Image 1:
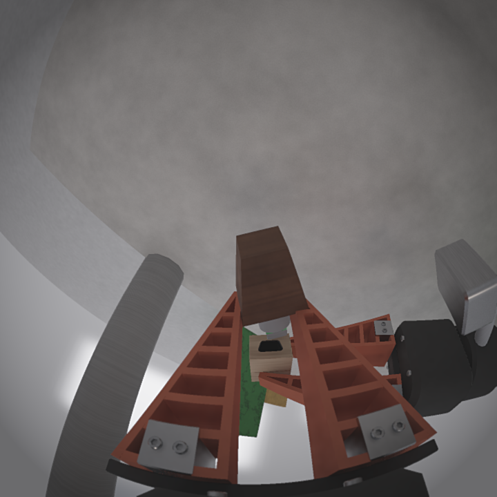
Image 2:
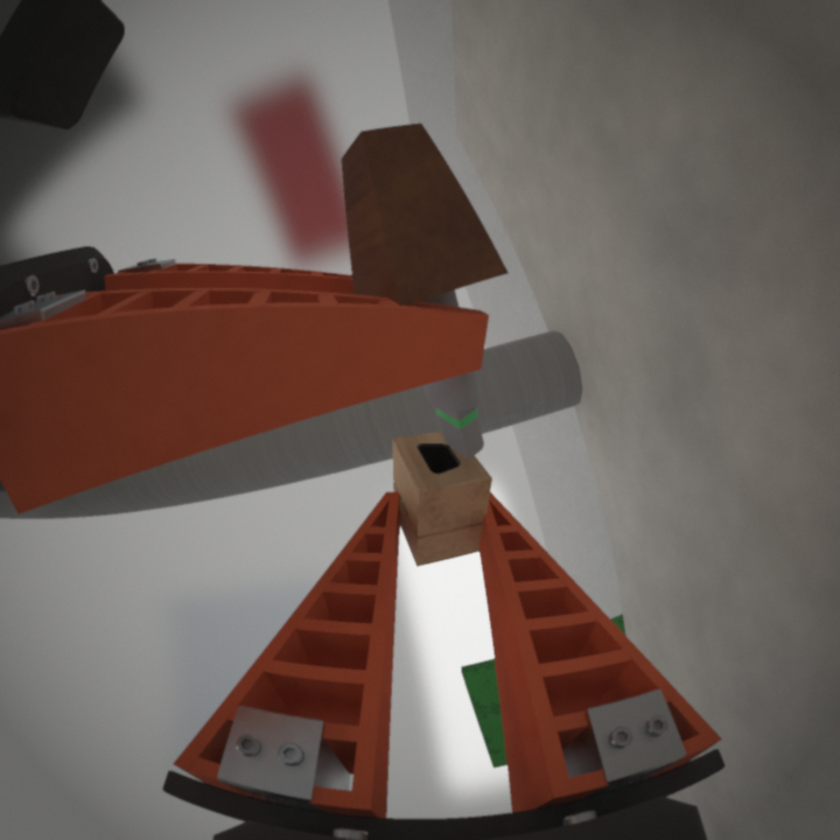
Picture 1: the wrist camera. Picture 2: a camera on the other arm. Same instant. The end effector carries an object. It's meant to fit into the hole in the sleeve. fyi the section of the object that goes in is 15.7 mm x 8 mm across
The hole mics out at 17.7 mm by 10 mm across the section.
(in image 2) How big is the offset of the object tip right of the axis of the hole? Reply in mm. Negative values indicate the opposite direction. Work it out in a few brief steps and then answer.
Tip at (466, 446), hole at (439, 456)
Gap along the axis ≈ 5.7 mm
Pushed straight in, it lands at (464, 461)
Its miss has a component of 26.0 px right
Scale that way ≈ 2.98 px/mm
Offset = 26.0 / 2.98 = 8.7 mm
Final answer: 8.7

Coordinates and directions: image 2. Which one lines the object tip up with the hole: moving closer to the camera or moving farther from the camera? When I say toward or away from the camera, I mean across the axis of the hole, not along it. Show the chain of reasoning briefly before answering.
Image 2: tip at (466, 446), hole at (439, 456)
Image 1: tip at (276, 333), hole at (270, 345)
Let g be the gap along the axis, d the offset away from image 2's camera, and s the offset to the right in image 2
s ≈ 8.7 mm
In image 2 it looks 3.6 mm out along the axis: 0.83 g + 0.55 d - 0.02 s = 3.6
In image 1 it looks 4.7 mm across the axis (right is positive): -0.94 d + 0.35 s = 4.7
Solving: g = 5.7 mm, d = -1.8 mm
Final answer: Farther

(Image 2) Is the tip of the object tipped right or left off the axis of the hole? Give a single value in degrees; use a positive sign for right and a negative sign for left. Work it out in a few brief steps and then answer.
Tip at (466, 446)
50 mm back along its center line: (425, 295)
If it were straight, that would be at (479, 290)
The difference has a component of 53.7 px left
At about 3.64 px/mm, that's 53.7 / 3.64 = 14.8 mm
Its rear end leans asin(14.8 / 50) = 17° that way, so its tip points right
Final answer: 17
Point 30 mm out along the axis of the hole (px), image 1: (270, 319)
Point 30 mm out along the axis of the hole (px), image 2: (444, 372)
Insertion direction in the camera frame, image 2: [-0.02, 0.88, 0.47]
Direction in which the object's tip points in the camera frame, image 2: [0.27, 0.86, 0.43]
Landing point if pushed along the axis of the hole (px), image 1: (276, 338)
